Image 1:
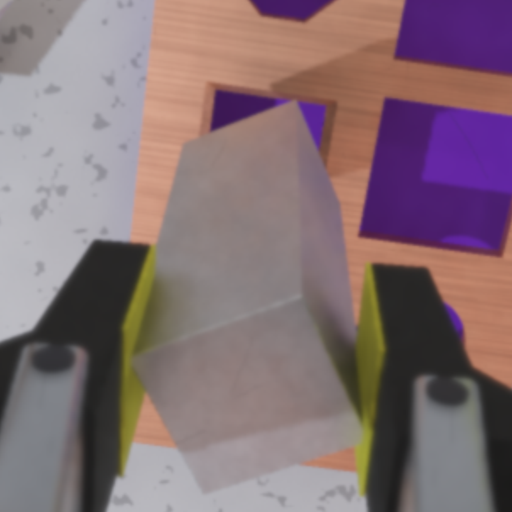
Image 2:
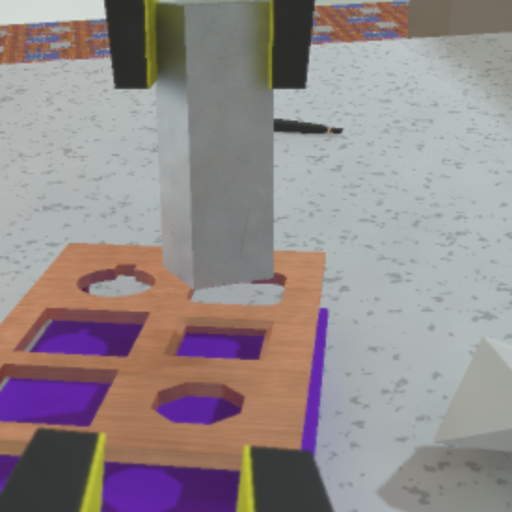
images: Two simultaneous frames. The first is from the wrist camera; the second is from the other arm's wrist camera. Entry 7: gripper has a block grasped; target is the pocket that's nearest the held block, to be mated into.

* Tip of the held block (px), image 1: (262, 173)
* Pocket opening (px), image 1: (262, 153)
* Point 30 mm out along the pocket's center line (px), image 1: (257, 207)
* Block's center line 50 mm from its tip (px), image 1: (255, 311)
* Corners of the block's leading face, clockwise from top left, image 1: (183, 142), (295, 98), (340, 202), (231, 242)
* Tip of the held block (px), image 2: (217, 272)
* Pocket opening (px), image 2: (220, 337)
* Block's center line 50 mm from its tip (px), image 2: (213, 86)
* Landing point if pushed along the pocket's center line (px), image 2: (218, 342)
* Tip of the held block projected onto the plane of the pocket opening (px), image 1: (266, 138)
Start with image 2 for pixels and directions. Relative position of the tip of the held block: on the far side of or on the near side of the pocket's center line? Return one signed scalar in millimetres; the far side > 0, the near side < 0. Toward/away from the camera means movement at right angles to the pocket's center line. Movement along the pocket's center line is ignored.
-3.3
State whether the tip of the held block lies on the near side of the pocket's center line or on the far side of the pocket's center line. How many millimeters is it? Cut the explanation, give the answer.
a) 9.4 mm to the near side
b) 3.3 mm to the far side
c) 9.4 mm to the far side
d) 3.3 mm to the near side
d
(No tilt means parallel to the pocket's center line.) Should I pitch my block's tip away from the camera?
Yes.
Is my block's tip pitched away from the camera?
No.
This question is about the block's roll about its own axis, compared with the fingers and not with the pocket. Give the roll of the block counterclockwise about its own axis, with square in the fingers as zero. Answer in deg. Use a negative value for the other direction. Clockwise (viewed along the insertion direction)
+27
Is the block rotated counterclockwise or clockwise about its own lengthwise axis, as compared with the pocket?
Counterclockwise
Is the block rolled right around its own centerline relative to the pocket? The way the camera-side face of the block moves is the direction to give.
Yes
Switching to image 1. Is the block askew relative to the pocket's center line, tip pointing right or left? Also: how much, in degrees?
Left, 1°
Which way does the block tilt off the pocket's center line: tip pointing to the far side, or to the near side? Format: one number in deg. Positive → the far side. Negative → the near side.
-3
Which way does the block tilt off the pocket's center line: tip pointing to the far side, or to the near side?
Near side
